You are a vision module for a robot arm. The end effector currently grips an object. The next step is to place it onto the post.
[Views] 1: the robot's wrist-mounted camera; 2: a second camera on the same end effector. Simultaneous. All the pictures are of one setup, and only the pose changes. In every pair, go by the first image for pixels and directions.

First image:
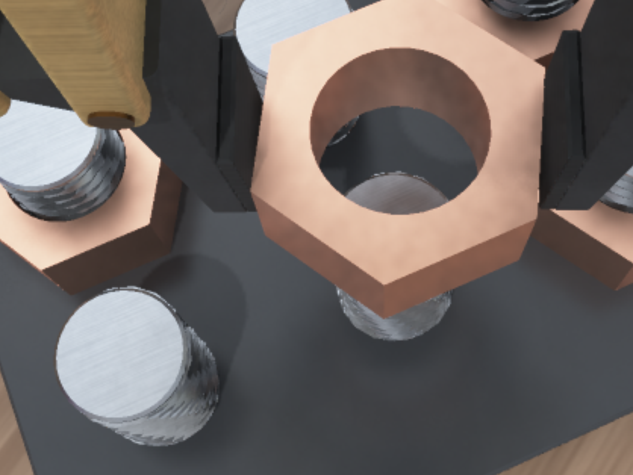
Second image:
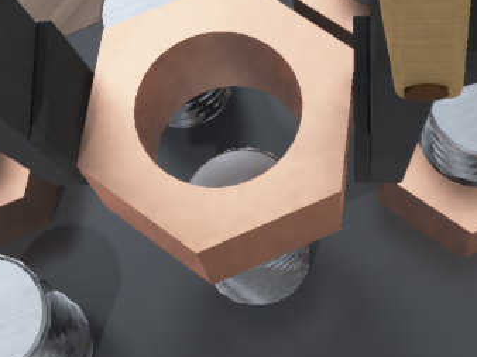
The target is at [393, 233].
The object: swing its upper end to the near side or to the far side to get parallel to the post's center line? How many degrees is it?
0°
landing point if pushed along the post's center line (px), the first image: [398, 224]

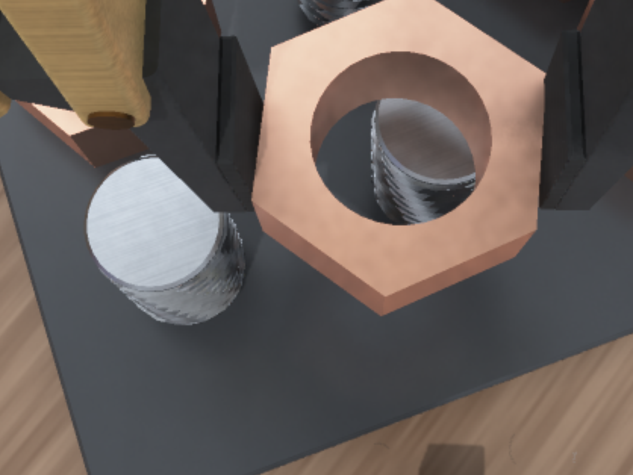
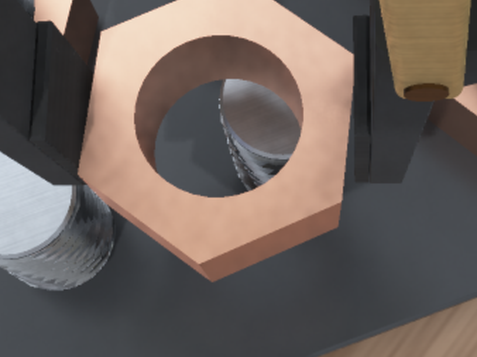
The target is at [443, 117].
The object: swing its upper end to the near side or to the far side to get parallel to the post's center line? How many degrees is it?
2° to the far side
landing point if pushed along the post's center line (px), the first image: [393, 192]

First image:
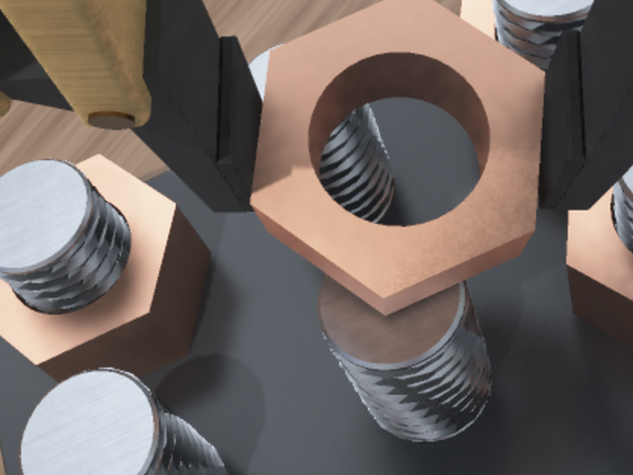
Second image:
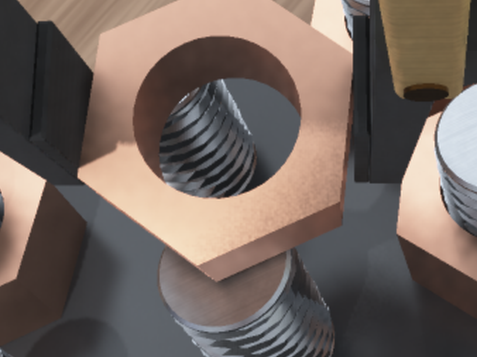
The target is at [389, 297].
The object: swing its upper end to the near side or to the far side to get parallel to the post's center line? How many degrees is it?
20° to the far side
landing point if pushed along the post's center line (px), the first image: [407, 196]
